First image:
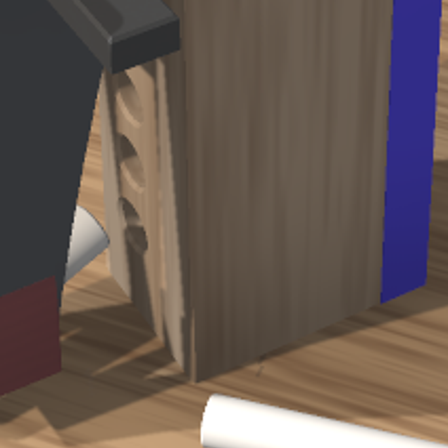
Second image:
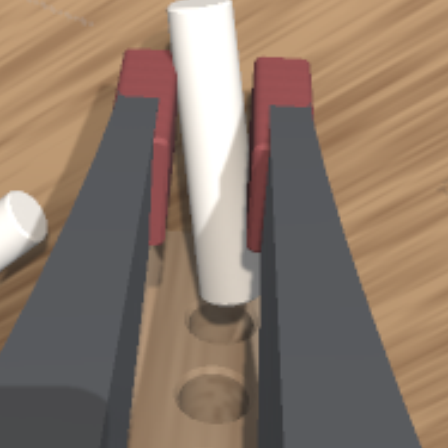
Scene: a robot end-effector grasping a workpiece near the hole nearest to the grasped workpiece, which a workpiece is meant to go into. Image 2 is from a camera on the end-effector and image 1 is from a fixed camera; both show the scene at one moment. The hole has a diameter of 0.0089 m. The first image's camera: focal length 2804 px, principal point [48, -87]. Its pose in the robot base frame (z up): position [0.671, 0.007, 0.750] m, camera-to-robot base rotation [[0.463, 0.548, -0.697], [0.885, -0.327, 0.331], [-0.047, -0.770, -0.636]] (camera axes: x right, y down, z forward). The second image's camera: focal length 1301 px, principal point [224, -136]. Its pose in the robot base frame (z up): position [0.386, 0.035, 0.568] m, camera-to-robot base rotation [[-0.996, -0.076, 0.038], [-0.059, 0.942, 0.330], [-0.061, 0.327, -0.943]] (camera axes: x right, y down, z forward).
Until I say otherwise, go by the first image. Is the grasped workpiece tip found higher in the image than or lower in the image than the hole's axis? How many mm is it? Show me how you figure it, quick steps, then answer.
Tip at [93, 224], hole at [132, 226]
Gap along the axis ≈ 6.4 mm
Pushed straight in, it lands at [128, 210]
Its miss has a component of 16.6 px toward the top of the picture
Scale that way ≈ 6.18 px/mm
Offset = 16.6 / 6.18 = 2.7 mm
So: Higher, 2.7 mm
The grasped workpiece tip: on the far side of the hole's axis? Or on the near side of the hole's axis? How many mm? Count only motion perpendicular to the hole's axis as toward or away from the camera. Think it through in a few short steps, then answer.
The first image: tip at [93, 224], hole at [132, 226]
The second image: tip at [233, 293], hole at [221, 319]
Let g be the gap along the axis, d the offset away from the first image's camera, and s the offset downward in the first image
s ≈ -2.7 mm
In the first image it looks 5.7 mm out along the axis: 0.95 g + 0.32 d = 5.7
In the second image it looks 1.3 mm across the axis (right is positive): 0.67 d - 0.75 s = 1.3
Solving: g = 6.4 mm, d = -1.1 mm
So: Near side, 1.1 mm
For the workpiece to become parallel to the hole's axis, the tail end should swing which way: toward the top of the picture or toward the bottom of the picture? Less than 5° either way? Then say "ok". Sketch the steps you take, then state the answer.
Tip at [93, 224]
10 mm back along its center line: [46, 263]
If it were straight, that would be at [38, 247]
The difference has a component of 18.5 px toward the bottom of the picture
At about 6.26 px/mm, that's 18.5 / 6.26 = 3.0 mm
Its tail end leans asin(3.0 / 10) = 17° that way, so its tip points toward the top of the picture
So: Up
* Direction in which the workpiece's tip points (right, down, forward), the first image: [0.75, -0.60, 0.29]
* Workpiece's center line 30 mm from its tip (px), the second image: [207, 74]
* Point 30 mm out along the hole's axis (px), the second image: [234, 128]
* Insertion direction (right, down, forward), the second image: [-0.06, 0.94, 0.33]
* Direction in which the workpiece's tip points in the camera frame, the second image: [0.11, 0.99, 0.08]
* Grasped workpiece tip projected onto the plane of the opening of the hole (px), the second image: [230, 332]
